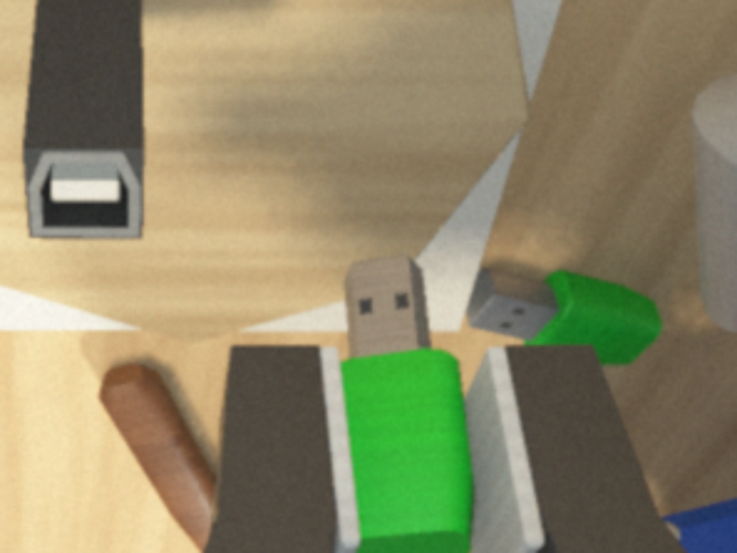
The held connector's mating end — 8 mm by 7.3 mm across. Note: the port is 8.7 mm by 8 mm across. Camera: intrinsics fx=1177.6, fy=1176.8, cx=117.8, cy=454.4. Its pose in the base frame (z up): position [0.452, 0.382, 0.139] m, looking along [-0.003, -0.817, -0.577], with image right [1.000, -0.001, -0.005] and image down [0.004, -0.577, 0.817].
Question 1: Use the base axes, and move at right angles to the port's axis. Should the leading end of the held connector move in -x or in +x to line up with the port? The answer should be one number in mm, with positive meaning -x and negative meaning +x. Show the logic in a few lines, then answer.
Move right ≈ -29.0 mm, along [0.99, 0.15, -0.01]
Move away from the camera ≈ -13.8 mm, along [0.15, -0.99, 0.07]
x: -29.0 × 0.99 + -13.8 × 0.15 = -30.8 mm
Answer: +30.8
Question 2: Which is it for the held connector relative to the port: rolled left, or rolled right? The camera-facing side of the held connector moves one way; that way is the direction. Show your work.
Across its tip, its midline runs from [344, 282] to [423, 270]
Matched to the port, that would run from [344, 276] to [422, 277]
So it's rolled about 17° left
Answer: left
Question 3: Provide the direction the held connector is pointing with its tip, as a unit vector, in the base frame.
[0.02, 0.15, -0.99]
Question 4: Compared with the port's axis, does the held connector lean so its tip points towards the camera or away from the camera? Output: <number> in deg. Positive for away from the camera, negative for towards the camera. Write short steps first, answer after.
If it were straight, the held connector would be seen about 43° from end-on
It's seen about 56° from end-on
Its rear end leans 56 - 43 = 13° away from the camera, so its tip points towards the camera
Answer: -13
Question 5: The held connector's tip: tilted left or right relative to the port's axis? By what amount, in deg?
right, 3°
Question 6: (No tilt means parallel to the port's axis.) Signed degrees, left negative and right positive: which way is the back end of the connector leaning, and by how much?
-3°
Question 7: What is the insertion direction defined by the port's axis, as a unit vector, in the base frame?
[0.00, -0.07, -1.00]
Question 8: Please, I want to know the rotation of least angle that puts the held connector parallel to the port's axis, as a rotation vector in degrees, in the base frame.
[-13, 1, 0]
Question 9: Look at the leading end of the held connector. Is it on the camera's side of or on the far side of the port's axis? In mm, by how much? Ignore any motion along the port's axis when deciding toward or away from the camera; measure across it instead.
far side, 13.8 mm
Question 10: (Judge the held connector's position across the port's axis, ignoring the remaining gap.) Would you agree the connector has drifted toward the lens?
No
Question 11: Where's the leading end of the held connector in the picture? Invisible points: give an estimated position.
[383, 276]
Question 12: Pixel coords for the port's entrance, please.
[84, 195]
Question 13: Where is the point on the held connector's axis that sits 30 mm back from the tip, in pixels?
[408, 546]
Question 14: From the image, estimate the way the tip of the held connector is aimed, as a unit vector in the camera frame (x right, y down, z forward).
[0.02, -0.89, 0.45]
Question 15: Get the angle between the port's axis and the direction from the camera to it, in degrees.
38°
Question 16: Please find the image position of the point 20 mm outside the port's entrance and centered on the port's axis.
[79, 340]
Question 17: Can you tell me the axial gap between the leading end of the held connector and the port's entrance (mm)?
1.2 mm
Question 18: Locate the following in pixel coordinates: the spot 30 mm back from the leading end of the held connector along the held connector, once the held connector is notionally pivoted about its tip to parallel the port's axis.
[430, 508]
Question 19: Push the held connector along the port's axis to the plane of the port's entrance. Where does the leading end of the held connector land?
[381, 269]
